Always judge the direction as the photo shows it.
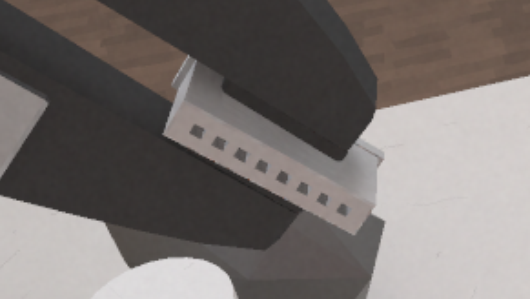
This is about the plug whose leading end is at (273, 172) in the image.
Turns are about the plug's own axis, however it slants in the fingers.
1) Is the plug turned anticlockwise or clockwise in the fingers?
anticlockwise
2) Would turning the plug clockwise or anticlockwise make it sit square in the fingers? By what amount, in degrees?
clockwise, 3 degrees
